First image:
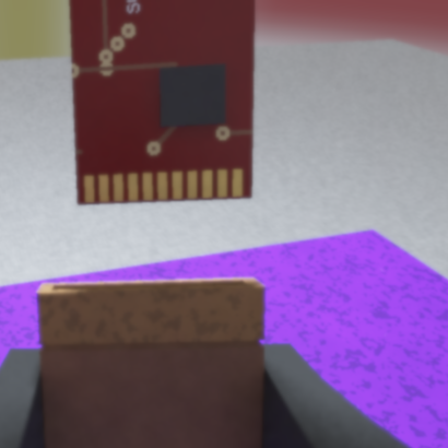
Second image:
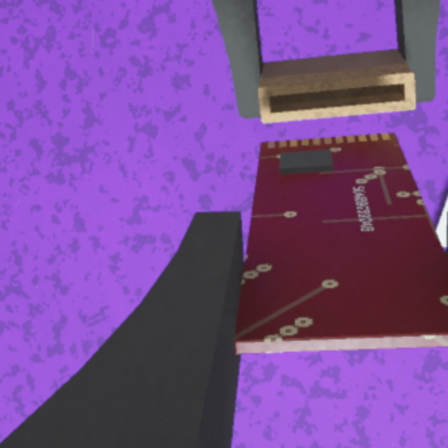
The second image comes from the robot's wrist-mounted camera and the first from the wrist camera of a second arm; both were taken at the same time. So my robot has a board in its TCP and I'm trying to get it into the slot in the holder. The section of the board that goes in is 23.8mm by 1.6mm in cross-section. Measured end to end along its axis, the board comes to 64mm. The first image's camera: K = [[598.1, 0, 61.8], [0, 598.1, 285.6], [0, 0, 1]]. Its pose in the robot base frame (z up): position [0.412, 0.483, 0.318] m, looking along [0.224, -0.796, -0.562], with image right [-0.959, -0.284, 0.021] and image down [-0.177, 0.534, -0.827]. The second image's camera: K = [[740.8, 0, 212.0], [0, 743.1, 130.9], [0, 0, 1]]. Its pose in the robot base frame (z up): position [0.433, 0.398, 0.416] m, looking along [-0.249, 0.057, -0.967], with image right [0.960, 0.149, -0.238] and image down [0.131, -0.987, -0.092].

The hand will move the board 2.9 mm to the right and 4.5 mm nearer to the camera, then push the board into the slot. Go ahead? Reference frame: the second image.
Yes. It's already straight, so go ahead.

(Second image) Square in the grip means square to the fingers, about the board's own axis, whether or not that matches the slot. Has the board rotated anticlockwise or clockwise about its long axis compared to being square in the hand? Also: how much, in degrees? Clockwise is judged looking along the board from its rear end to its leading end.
anticlockwise, 2 degrees
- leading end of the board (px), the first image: (162, 201)
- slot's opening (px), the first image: (147, 284)
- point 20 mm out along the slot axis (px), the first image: (144, 131)
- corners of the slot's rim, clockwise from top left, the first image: (53, 285), (242, 279), (248, 284), (51, 290)
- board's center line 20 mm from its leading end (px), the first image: (161, 49)
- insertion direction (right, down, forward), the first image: [0.04, 0.98, 0.18]
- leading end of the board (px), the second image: (327, 140)
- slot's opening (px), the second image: (336, 98)
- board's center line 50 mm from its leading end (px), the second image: (345, 276)
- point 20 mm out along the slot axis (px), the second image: (342, 130)
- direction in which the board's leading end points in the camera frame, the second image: [0.10, -0.30, 0.95]
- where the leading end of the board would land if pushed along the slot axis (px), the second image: (324, 123)
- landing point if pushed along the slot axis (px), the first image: (163, 278)
